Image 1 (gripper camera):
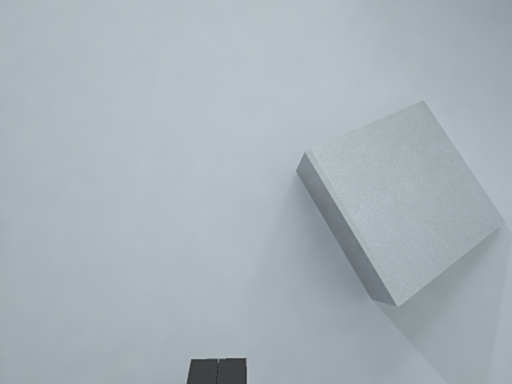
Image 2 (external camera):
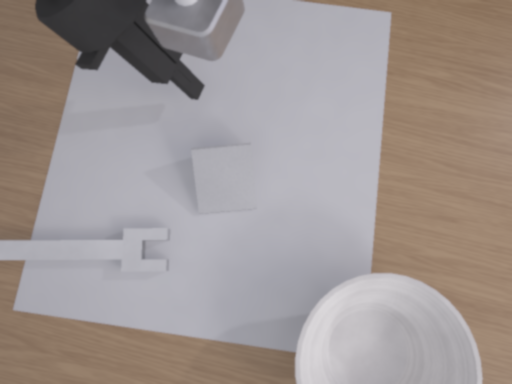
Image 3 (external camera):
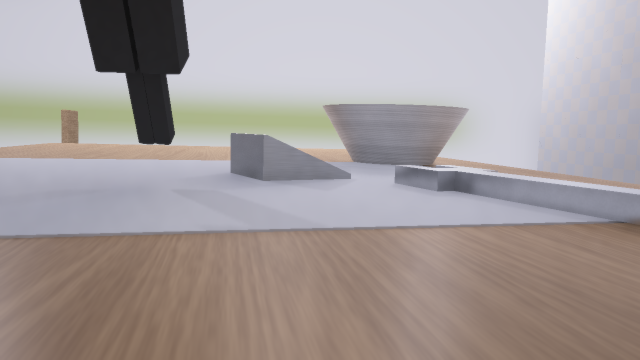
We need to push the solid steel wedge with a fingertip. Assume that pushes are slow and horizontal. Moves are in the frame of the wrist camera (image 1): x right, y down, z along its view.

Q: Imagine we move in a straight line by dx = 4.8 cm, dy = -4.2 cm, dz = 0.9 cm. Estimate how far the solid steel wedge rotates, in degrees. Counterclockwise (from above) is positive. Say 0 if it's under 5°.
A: 0

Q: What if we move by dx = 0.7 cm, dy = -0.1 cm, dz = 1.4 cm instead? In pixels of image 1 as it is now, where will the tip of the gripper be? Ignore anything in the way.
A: (245, 345)

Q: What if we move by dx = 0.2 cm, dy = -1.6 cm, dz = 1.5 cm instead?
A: (229, 299)

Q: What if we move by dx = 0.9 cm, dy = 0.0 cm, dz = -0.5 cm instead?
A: (248, 374)

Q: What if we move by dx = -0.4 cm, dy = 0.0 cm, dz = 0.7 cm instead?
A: (210, 356)

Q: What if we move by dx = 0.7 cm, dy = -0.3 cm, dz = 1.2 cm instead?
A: (243, 341)

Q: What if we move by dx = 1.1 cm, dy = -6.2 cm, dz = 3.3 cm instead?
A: (255, 165)
